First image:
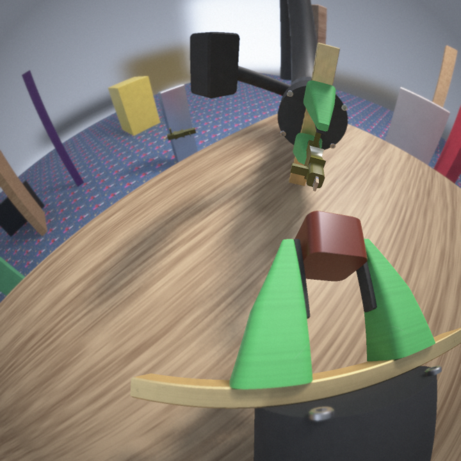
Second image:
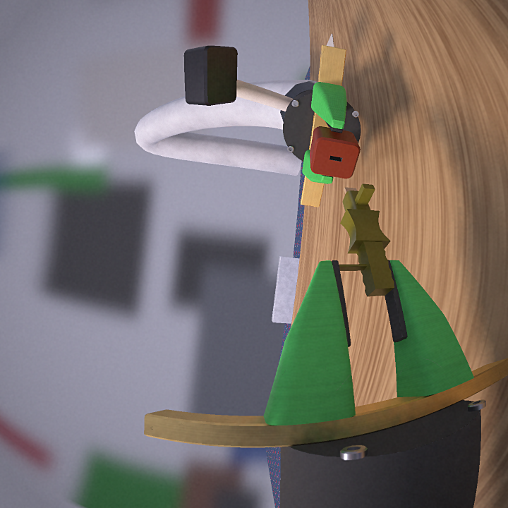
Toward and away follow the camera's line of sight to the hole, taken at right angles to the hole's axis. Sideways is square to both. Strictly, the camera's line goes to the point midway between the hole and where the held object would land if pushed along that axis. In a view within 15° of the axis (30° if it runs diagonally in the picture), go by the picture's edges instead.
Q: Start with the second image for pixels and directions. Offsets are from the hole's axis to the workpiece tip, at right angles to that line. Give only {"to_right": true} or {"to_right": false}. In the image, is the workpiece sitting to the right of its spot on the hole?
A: {"to_right": true}
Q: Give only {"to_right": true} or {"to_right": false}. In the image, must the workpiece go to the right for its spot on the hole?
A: {"to_right": false}
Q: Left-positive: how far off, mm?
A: -3 mm
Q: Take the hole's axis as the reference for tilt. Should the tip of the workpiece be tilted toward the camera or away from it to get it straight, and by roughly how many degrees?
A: Away from the camera, 10°
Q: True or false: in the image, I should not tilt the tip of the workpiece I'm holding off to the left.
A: True
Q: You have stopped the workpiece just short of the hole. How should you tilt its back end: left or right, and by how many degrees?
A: Left, 5°
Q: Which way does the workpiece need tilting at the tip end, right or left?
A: Right
